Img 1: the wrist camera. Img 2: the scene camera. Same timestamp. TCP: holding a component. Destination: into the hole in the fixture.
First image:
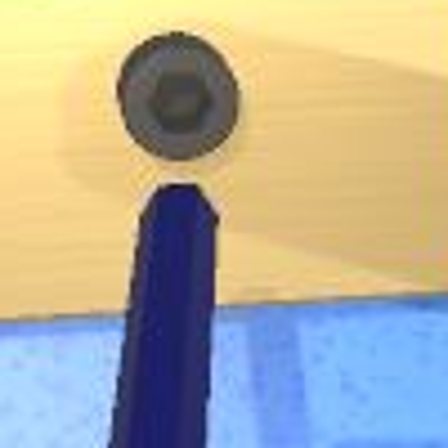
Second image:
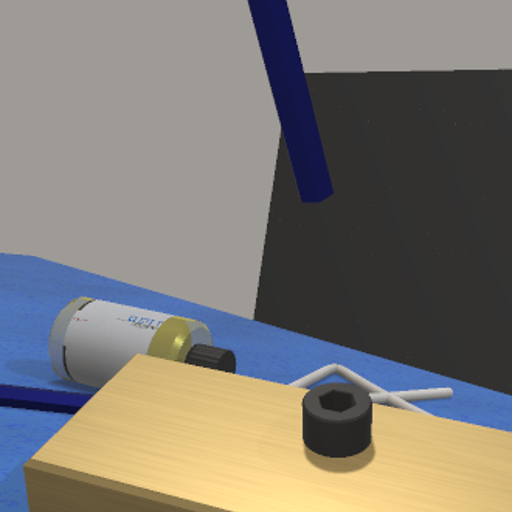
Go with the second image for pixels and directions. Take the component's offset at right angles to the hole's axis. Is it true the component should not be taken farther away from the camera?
Yes

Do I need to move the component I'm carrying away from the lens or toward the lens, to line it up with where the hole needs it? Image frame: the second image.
I need to move it toward the lens.

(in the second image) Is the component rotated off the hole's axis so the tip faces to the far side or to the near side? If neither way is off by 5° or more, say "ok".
Far side

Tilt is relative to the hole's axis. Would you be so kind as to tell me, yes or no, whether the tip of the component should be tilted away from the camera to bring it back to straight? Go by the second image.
No

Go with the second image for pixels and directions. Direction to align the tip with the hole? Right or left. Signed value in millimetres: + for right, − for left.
3.8

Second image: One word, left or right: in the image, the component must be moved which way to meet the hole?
right

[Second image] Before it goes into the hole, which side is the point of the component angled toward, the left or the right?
It's angled toward the right.

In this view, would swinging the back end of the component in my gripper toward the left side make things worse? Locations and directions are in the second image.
Yes

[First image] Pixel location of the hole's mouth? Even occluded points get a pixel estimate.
(180, 104)

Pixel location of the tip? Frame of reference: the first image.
(179, 212)

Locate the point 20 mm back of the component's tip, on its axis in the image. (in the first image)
(167, 338)

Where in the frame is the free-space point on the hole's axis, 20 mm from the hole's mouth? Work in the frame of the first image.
(198, 145)

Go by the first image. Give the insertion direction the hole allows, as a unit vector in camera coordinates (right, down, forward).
[-0.14, -0.35, 0.93]

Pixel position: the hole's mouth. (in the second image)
(337, 400)

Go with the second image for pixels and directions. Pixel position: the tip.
(316, 195)

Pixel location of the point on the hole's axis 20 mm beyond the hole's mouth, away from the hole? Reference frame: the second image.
(337, 311)

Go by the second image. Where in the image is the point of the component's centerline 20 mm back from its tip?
(291, 98)

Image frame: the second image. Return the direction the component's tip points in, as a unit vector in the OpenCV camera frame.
[0.22, 0.84, 0.50]

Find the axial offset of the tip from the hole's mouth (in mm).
43.3

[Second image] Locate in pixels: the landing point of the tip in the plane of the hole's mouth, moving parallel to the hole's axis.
(317, 396)

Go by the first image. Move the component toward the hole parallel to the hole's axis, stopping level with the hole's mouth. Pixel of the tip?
(145, 106)
